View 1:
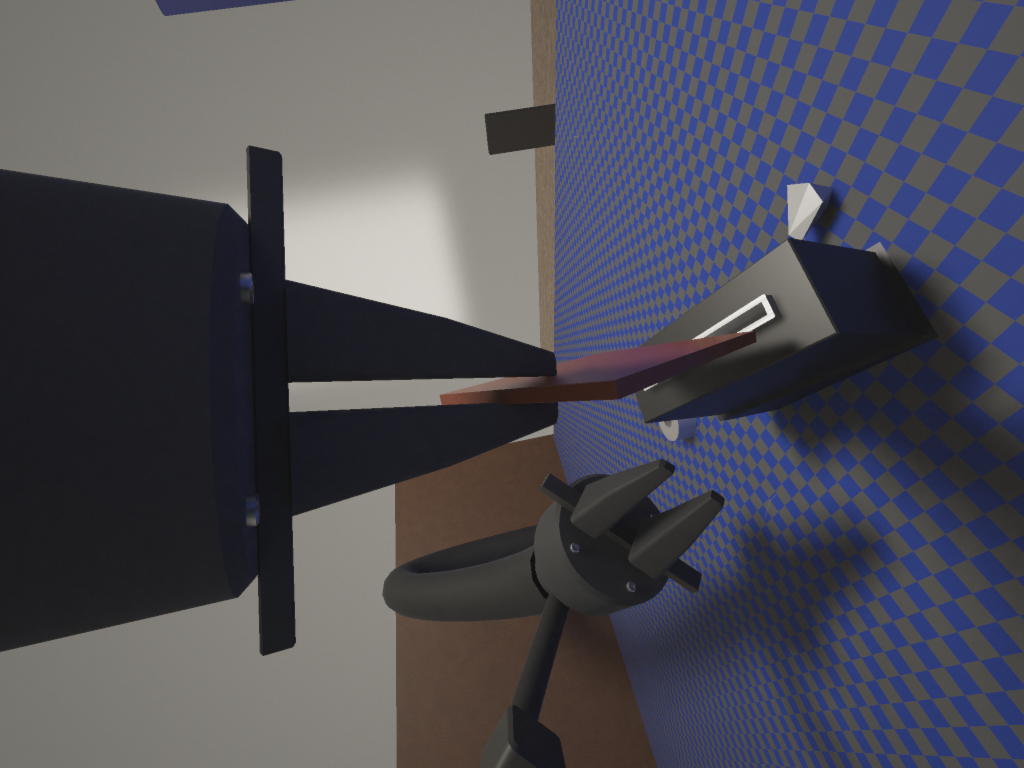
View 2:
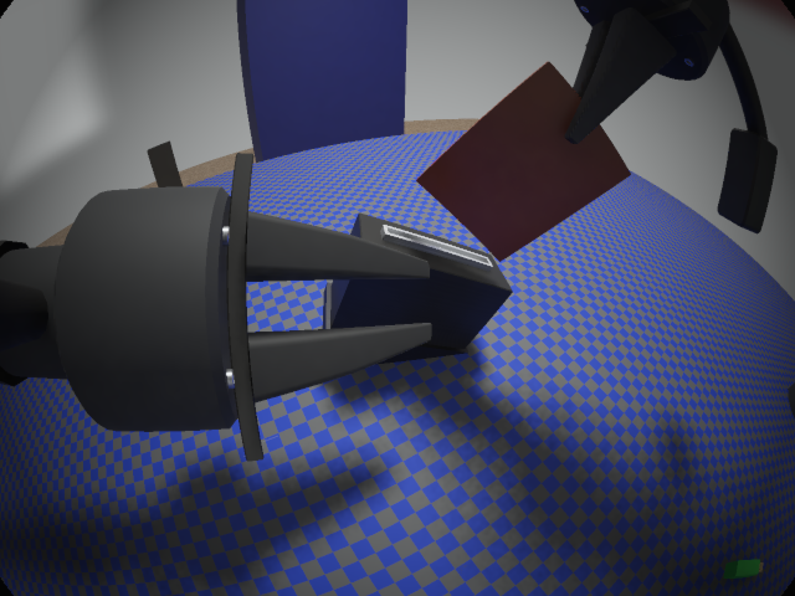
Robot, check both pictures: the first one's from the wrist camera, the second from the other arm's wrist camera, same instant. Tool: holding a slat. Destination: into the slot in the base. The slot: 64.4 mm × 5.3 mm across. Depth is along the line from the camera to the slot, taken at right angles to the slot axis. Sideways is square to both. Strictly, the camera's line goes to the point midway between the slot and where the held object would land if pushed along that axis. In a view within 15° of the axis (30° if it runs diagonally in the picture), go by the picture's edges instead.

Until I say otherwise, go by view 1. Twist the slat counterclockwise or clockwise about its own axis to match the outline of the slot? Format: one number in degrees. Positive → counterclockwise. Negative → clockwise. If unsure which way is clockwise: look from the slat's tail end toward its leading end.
+21
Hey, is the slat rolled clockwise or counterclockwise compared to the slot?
clockwise
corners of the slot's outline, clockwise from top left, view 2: [387, 227], [486, 258], [489, 264], [388, 232]
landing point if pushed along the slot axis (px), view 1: [698, 347]
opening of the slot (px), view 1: [694, 350]
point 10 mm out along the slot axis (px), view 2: [451, 231]
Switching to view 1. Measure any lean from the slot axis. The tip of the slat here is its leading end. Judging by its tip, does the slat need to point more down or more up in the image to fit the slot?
down
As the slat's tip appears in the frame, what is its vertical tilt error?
Tip tilted up
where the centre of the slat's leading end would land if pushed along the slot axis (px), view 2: [445, 247]
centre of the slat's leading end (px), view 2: [461, 221]
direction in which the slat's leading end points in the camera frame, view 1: [0.72, -0.20, 0.67]
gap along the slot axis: 17.4 mm
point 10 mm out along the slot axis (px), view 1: [676, 350]
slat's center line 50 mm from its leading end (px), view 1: [591, 371]
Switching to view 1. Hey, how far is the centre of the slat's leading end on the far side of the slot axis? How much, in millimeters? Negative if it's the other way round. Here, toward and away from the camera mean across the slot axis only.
-1.7
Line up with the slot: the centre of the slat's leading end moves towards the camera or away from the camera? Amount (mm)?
away, 1.7 mm
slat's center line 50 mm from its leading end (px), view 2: [537, 162]
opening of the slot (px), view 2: [442, 246]
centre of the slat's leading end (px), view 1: [666, 348]
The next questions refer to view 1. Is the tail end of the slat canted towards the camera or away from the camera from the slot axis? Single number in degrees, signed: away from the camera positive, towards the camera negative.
-18
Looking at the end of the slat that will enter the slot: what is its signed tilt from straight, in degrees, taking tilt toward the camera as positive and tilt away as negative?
-18°
